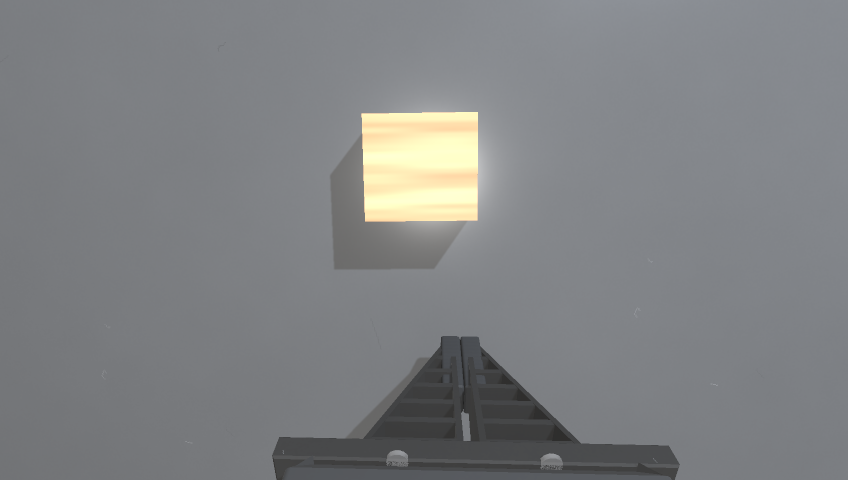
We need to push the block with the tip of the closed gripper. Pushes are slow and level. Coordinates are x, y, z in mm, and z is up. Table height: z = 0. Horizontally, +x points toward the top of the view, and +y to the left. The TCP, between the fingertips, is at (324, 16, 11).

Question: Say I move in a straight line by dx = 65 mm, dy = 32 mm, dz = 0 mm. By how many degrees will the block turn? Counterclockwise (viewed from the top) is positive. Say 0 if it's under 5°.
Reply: -47

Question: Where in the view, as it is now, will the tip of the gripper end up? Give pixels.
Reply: (362, 156)

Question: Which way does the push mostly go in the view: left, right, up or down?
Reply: up

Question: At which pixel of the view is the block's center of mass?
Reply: (421, 168)
